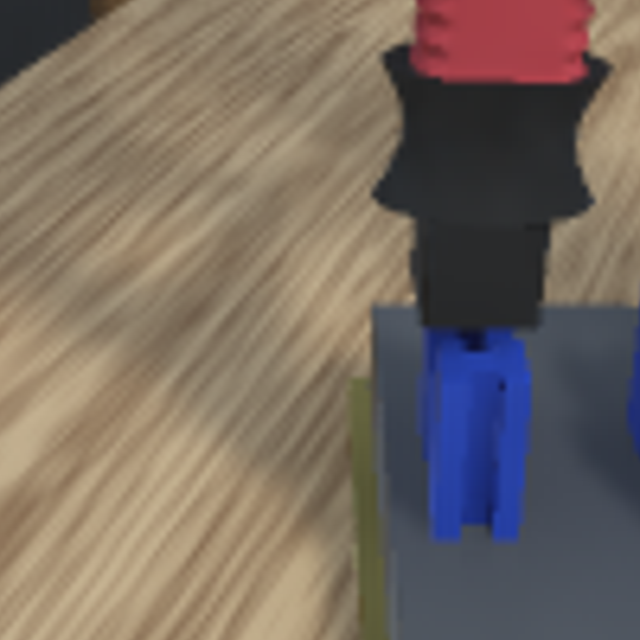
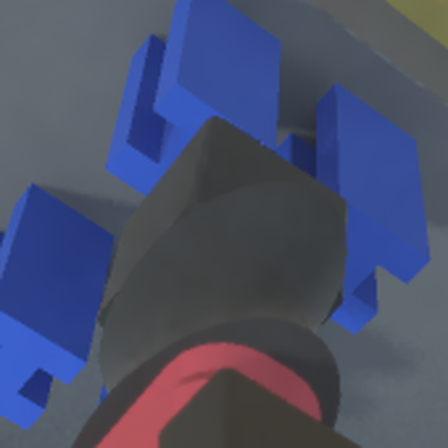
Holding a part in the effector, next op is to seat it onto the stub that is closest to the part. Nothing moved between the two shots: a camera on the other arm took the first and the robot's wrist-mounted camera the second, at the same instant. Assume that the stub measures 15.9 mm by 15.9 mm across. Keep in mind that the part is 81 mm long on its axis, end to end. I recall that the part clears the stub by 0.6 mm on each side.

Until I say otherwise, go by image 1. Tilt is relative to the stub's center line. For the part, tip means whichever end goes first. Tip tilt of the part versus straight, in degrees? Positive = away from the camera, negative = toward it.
+1.8°
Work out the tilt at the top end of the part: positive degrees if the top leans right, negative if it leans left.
+1.7°
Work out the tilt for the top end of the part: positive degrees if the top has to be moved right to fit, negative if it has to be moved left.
-1.7°
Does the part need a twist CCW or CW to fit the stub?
It needs a 2.5° twist CW.
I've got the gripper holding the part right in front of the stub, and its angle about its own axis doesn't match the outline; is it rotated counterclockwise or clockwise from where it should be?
It's rotated 2.5° counterclockwise from where it should be.
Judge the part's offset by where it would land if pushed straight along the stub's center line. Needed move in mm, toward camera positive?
6 mm
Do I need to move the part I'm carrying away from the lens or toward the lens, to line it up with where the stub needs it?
I need to move it toward the lens.
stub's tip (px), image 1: [483, 361]
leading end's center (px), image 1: [473, 298]
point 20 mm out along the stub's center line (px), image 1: [490, 262]
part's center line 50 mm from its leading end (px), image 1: [500, 39]
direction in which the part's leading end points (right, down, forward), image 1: [-0.10, 0.76, 0.64]
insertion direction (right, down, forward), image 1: [-0.07, 0.78, 0.62]
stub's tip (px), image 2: [189, 160]
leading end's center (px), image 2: [235, 215]
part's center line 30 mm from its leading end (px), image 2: [210, 358]
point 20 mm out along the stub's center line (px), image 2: [177, 243]
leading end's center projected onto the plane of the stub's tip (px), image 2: [238, 179]
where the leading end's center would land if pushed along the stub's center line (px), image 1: [470, 342]
